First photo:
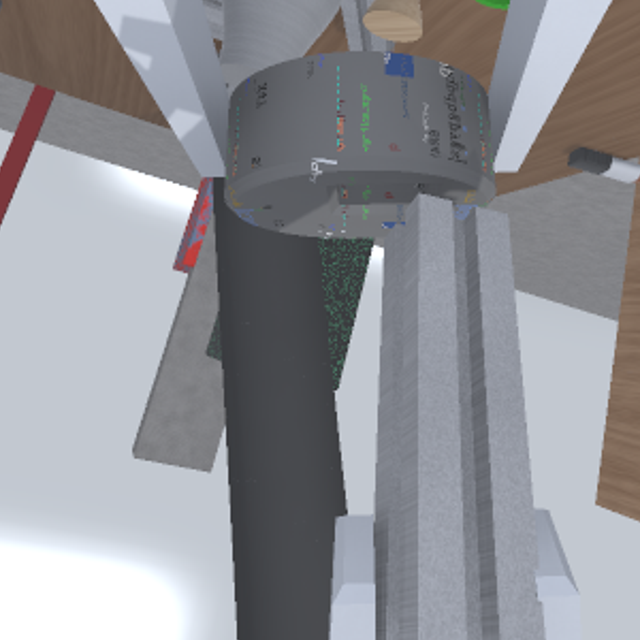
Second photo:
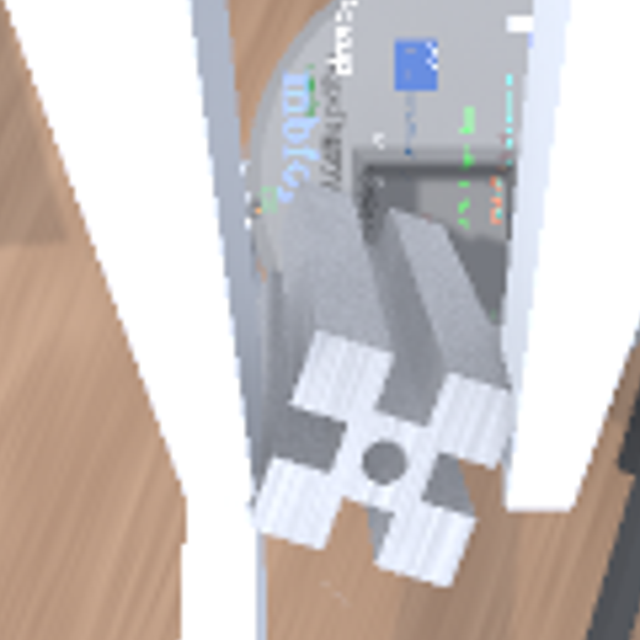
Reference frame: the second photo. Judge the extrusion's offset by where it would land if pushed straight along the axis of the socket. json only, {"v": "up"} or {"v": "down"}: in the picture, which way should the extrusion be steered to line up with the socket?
{"v": "up"}

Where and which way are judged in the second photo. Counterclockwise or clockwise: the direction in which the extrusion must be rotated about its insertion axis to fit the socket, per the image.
counterclockwise

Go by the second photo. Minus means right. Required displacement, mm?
-12.8 mm

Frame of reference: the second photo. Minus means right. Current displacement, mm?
12.8 mm

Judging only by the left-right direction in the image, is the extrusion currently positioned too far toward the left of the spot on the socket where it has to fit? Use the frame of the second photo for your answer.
Yes

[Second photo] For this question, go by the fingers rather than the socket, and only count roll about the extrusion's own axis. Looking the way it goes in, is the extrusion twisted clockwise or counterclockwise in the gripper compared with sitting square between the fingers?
It's twisted clockwise in the gripper.

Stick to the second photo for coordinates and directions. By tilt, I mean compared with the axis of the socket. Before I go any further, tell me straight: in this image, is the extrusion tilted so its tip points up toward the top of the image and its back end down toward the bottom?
Yes

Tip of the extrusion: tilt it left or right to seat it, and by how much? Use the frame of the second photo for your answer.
Right by 4°
